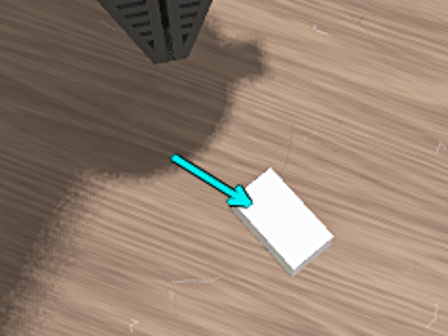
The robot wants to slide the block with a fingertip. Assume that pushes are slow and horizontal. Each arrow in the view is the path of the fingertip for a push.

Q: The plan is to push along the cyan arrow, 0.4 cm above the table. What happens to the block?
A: It slides along with almost no turn.
